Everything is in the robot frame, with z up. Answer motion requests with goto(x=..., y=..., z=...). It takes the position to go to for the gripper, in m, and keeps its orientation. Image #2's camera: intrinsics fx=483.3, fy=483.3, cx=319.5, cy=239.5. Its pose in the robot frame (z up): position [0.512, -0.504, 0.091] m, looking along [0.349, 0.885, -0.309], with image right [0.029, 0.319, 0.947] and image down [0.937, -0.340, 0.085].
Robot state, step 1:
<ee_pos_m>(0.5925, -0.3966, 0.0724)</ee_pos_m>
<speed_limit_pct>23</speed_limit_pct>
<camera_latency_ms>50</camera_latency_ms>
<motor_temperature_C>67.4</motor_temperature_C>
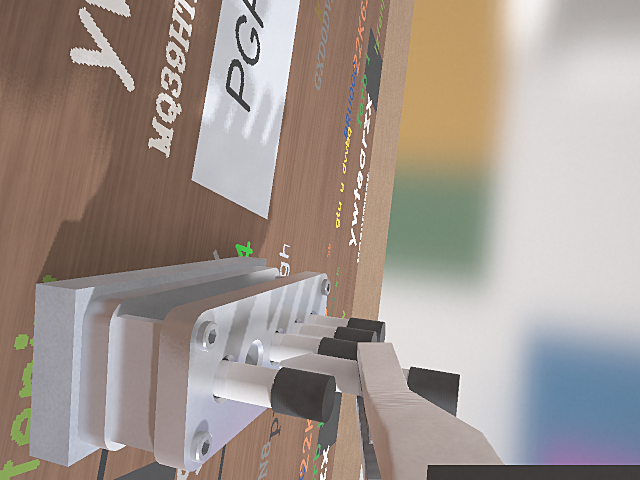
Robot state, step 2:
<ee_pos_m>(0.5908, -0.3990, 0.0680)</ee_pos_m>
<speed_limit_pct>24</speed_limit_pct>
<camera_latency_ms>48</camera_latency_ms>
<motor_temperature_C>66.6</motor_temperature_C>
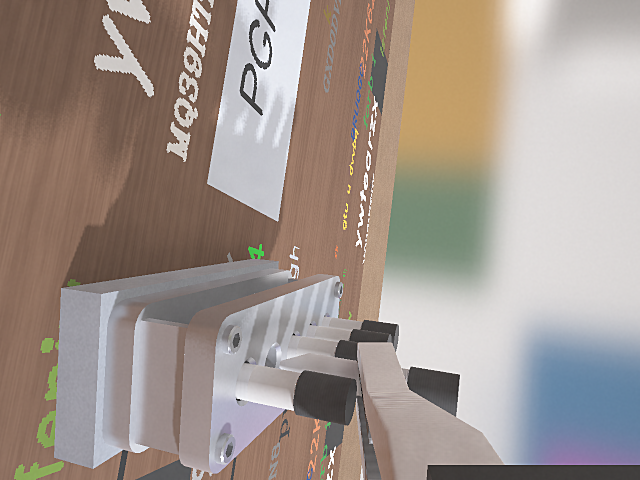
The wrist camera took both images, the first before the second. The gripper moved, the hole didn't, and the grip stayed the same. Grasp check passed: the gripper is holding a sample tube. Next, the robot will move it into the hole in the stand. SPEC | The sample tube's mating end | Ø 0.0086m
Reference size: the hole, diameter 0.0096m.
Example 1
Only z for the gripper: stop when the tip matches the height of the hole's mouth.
goto(x=0.5908, y=-0.3990, z=0.0658)
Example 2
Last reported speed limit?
24%
